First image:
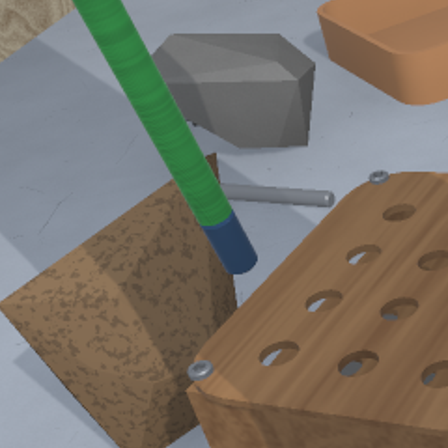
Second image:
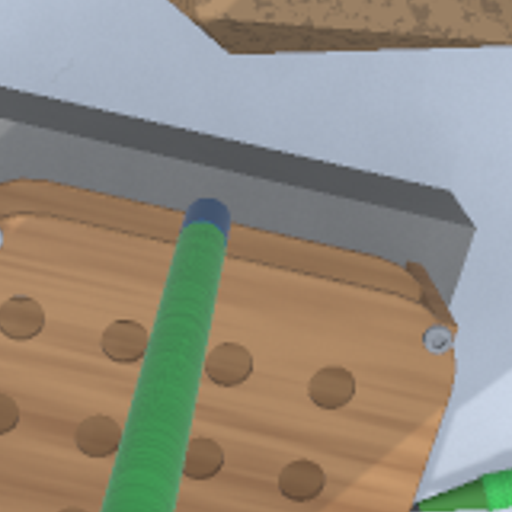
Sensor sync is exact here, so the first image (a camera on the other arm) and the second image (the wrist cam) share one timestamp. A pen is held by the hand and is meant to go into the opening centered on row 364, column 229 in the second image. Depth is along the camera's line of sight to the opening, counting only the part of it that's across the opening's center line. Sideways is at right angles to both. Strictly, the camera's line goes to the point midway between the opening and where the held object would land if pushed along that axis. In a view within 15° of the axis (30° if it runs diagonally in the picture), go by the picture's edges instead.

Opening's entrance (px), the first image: (363, 254)
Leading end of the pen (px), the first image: (243, 266)
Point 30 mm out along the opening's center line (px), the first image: (328, 130)
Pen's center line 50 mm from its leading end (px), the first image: (136, 71)
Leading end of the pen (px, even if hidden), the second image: (207, 218)
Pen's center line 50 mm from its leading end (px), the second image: (183, 319)
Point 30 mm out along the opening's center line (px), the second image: (250, 444)
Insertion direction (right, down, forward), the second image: [0.00, -0.35, 0.94]
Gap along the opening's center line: 2 mm
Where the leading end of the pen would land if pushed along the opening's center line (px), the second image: (207, 215)
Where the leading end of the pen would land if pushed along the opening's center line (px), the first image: (245, 271)

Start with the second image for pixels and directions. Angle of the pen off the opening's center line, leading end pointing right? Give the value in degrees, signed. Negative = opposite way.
8

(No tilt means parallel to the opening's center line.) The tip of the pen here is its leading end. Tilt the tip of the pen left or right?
Left

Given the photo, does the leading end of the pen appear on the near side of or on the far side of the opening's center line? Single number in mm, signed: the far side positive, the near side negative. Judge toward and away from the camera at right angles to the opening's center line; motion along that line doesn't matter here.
-26

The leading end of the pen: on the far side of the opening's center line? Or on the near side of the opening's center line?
Near side
